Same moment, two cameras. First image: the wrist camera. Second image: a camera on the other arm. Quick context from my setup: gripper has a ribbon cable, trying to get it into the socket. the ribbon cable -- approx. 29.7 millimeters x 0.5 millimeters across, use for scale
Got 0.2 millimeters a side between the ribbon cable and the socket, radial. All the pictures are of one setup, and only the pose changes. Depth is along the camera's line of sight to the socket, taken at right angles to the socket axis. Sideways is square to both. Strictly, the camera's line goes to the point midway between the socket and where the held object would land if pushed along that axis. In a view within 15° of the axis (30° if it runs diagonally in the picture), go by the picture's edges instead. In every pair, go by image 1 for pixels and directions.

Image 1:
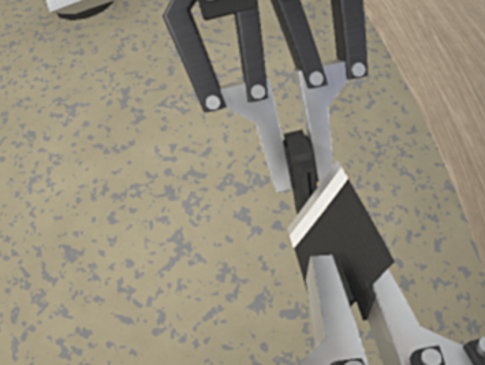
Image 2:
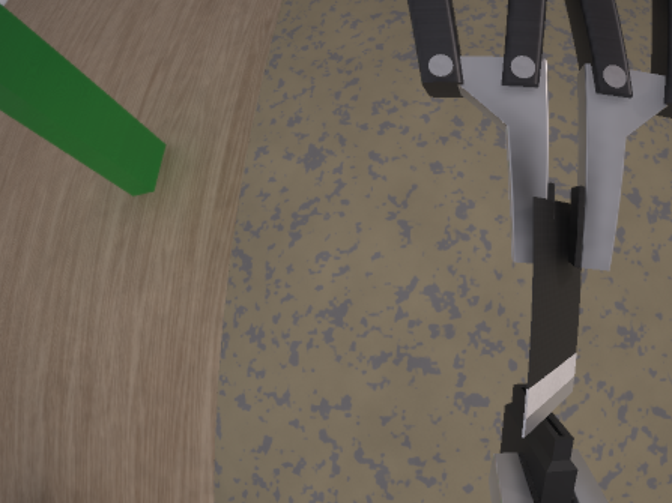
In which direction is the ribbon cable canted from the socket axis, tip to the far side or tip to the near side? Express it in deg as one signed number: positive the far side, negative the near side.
1

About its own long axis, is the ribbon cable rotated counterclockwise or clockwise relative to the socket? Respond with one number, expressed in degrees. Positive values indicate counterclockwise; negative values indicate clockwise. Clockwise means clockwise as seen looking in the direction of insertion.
-41

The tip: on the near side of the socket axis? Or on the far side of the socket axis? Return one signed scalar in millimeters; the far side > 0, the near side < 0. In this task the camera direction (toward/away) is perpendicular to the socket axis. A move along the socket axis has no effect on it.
-7
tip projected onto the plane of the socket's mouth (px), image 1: (310, 193)

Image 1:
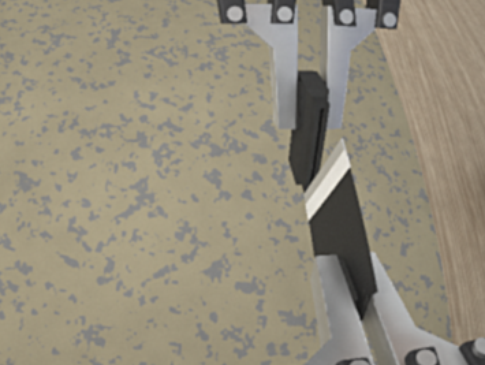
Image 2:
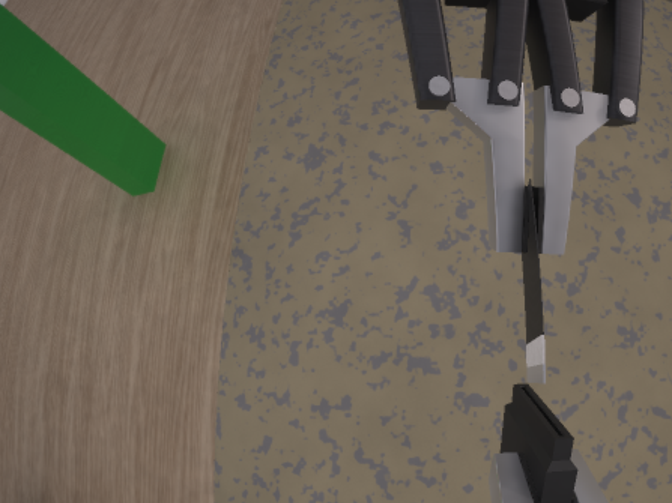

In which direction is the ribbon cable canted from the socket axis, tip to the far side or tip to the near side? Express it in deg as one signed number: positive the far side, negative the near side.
-17

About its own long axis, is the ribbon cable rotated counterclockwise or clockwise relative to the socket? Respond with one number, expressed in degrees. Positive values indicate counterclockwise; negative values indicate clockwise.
-11

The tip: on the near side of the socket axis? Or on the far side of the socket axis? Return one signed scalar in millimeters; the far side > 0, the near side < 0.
3
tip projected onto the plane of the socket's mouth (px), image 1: (318, 159)

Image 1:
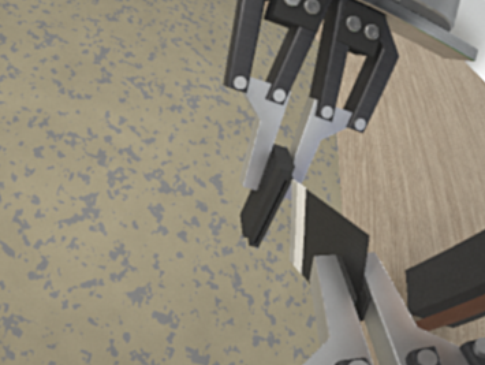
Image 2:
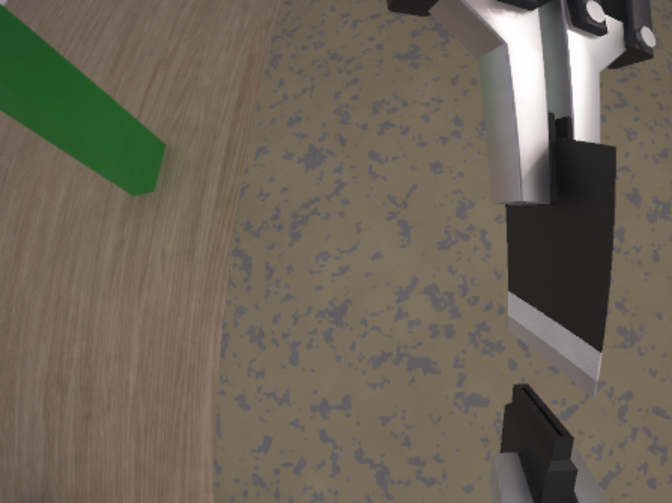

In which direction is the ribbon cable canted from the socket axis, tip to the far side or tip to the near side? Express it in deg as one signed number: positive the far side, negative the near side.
9

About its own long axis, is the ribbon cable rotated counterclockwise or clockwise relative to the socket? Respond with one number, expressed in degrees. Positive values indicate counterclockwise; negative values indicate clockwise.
19

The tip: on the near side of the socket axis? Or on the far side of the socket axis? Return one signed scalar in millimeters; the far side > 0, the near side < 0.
-5
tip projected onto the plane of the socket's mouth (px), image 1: (284, 198)

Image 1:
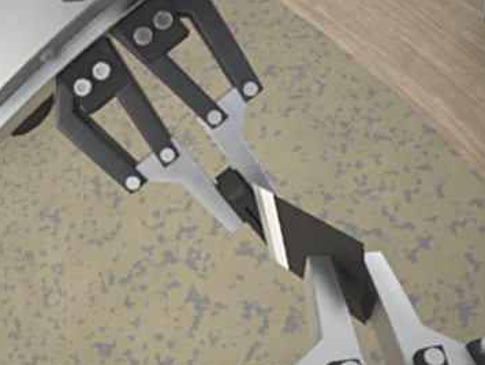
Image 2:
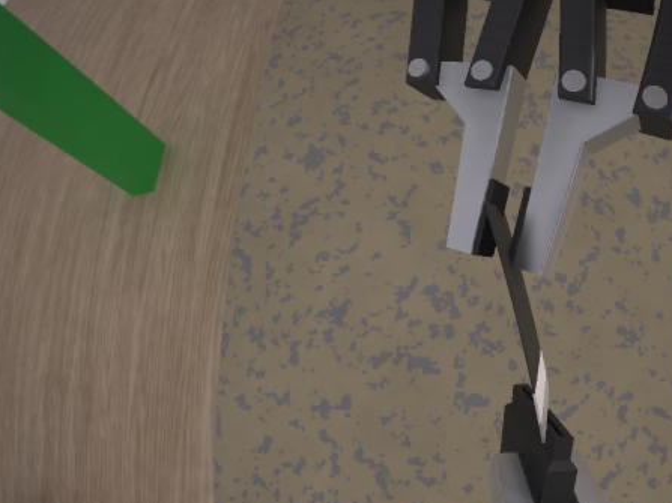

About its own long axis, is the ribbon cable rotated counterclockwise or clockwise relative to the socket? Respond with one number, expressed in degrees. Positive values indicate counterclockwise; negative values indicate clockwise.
-21

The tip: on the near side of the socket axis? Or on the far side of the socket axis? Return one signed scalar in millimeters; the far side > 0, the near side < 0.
-8
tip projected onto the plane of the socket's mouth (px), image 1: (260, 218)
